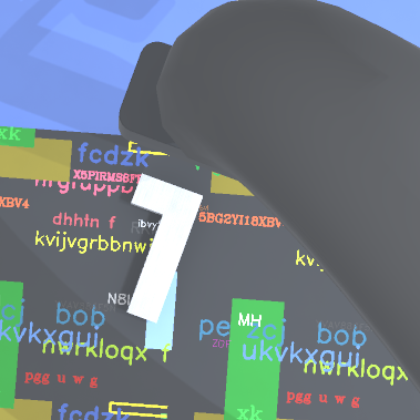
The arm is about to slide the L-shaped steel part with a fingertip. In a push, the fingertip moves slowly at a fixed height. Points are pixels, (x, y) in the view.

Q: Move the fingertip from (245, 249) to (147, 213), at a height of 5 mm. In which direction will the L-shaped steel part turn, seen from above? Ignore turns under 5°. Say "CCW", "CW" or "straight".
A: CCW
